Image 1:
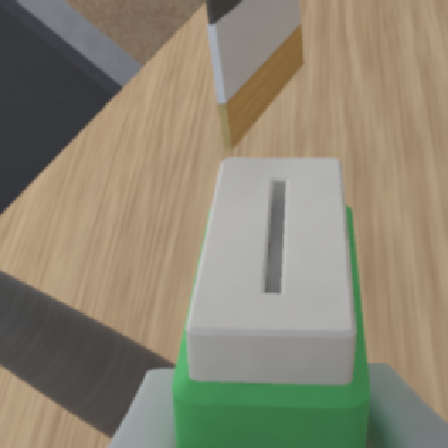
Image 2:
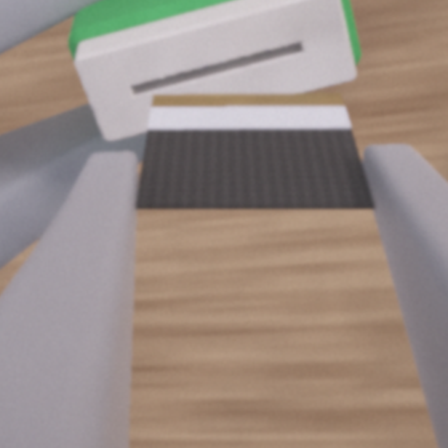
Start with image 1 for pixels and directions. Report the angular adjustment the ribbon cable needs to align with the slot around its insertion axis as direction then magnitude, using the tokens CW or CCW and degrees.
CCW 15
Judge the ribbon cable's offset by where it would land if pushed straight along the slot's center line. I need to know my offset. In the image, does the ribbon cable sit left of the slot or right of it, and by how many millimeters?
Left of it, 0.8 mm
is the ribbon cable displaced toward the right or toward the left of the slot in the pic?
toward the left
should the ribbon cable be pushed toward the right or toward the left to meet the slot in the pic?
toward the right
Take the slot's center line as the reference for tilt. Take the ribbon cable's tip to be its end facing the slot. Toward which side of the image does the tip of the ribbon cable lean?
Right
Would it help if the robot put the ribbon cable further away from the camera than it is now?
No
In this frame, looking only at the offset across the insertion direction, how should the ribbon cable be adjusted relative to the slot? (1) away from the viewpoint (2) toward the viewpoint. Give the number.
2
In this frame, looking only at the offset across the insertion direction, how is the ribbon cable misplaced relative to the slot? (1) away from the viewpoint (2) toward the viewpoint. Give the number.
1
